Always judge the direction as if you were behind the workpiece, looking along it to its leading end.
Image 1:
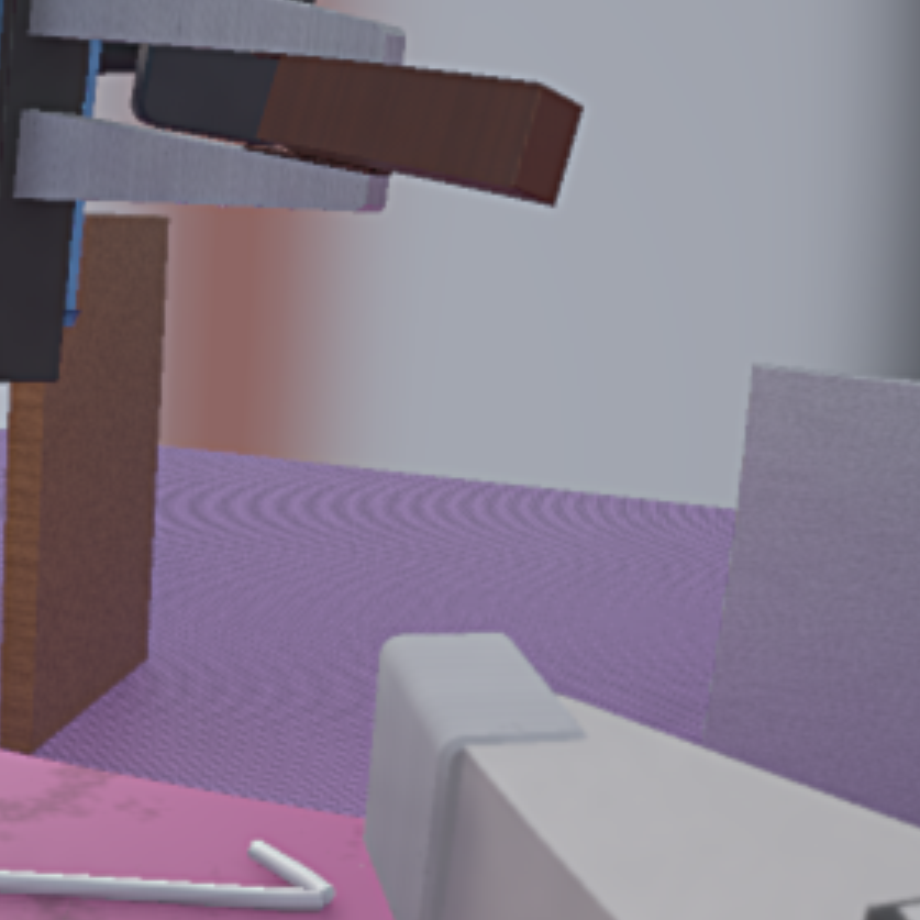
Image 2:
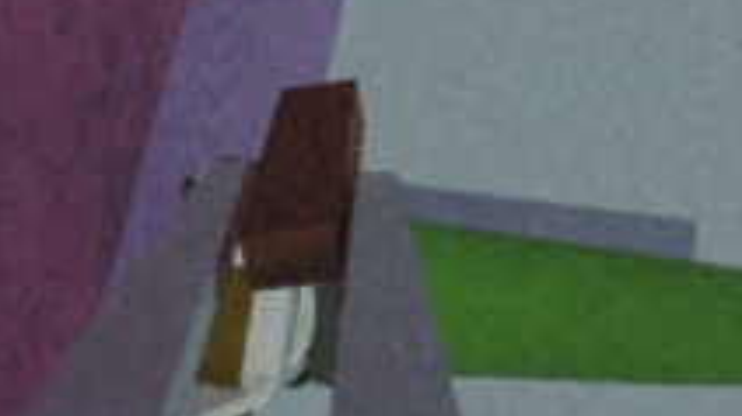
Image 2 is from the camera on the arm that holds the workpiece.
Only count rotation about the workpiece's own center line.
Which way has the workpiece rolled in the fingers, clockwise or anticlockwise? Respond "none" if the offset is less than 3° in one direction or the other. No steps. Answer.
Anticlockwise
